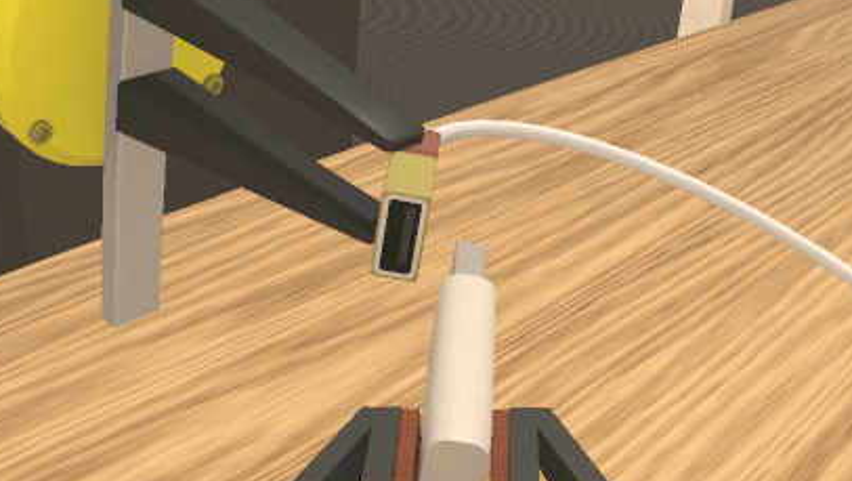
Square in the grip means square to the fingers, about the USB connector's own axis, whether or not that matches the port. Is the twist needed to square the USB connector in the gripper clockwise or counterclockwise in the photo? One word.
counterclockwise
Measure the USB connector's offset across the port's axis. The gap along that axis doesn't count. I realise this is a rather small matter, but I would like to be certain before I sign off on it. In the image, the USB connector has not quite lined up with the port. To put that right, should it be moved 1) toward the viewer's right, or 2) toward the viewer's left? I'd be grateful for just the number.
2
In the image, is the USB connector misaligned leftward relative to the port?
No
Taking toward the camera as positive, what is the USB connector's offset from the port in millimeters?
-5 mm
